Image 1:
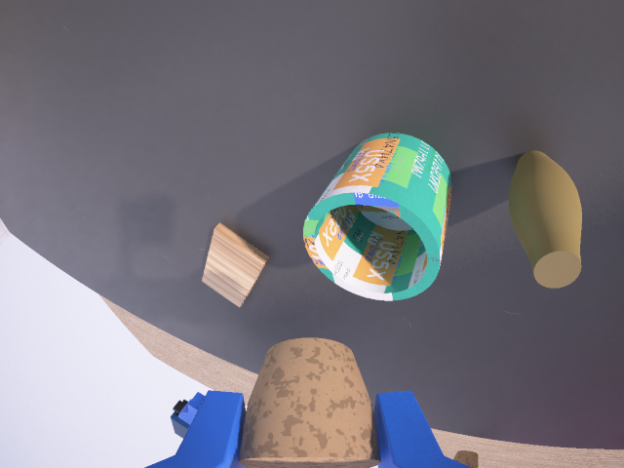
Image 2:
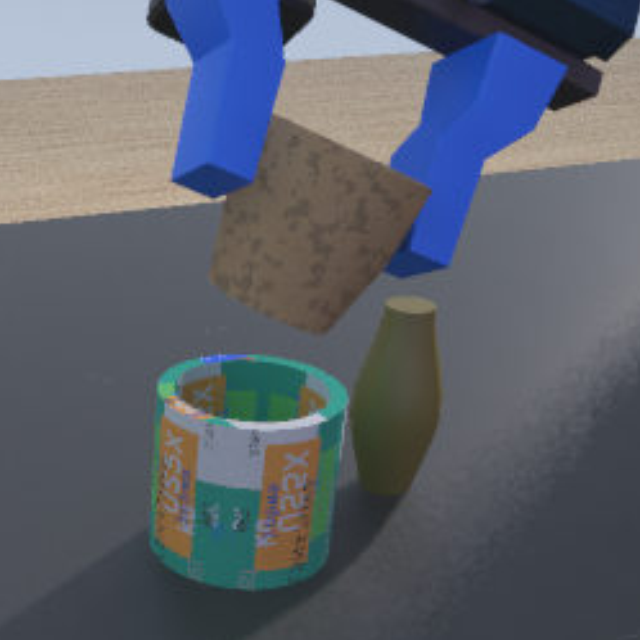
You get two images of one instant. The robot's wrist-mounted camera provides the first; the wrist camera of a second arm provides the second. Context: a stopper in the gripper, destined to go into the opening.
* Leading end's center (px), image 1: x=310, y=358
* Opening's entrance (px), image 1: x=368, y=253
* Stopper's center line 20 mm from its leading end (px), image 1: x=309, y=422
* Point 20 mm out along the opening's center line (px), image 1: x=345, y=306
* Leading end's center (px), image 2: x=267, y=304
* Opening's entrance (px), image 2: x=251, y=389
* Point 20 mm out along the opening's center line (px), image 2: x=259, y=304
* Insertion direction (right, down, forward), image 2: [0.00, 0.88, 0.48]
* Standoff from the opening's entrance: 28 mm
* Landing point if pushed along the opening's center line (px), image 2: x=255, y=432
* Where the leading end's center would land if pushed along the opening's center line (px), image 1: x=343, y=290
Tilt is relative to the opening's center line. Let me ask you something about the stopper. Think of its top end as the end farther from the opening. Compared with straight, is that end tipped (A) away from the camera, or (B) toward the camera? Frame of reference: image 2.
A
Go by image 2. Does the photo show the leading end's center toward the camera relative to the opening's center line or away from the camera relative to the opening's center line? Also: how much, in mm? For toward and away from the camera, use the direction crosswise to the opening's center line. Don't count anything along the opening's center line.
22 mm toward
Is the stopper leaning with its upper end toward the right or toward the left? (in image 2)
Its upper end is leaning toward the right.
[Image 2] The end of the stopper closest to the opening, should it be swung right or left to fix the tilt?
It should be swung right.
